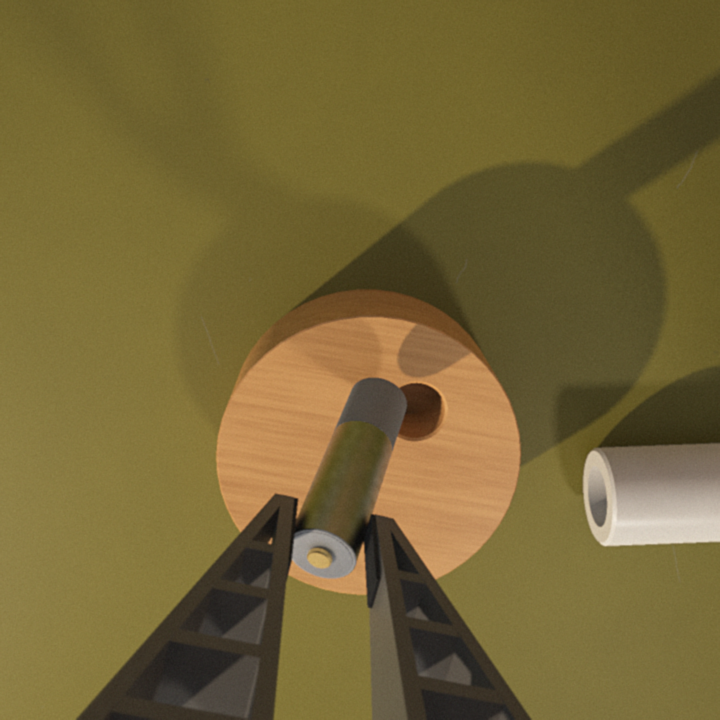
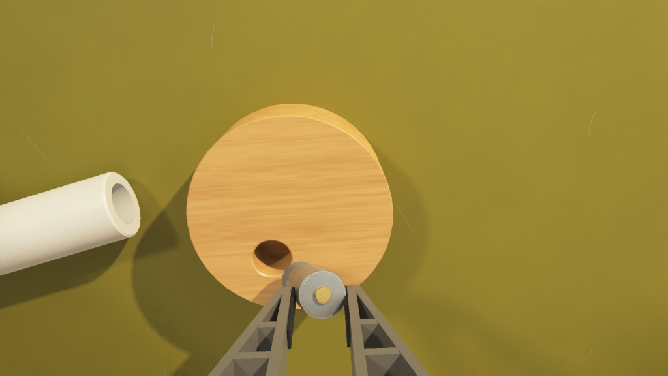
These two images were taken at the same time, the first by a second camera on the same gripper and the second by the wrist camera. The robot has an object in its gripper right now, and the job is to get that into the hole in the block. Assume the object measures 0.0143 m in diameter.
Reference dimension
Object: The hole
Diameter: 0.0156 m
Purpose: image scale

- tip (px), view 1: [378, 399]
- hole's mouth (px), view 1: [415, 411]
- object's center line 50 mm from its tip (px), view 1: [320, 555]
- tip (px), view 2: [300, 279]
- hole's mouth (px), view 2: [272, 258]
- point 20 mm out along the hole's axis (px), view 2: [266, 282]
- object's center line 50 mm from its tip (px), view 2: [322, 294]
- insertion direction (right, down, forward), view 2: [-0.03, -0.30, 0.95]
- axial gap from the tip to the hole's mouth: 10.1 mm
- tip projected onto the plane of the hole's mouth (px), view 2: [301, 268]
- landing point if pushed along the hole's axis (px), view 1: [376, 386]
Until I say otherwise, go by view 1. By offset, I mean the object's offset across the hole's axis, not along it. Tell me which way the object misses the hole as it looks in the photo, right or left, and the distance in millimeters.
Left, 8.6 millimeters
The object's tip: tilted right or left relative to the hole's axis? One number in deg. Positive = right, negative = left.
19
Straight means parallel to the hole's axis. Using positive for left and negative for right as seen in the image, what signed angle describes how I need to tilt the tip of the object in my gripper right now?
19°
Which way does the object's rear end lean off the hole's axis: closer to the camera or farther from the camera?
farther
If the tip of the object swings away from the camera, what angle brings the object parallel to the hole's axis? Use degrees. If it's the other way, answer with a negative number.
15
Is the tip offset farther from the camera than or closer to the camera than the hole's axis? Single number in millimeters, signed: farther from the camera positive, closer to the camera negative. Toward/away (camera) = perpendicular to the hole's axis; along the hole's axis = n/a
-9.1
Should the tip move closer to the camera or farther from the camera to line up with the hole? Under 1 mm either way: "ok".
farther
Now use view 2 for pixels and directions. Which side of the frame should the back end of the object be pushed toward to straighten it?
Left
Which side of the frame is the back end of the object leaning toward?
Right
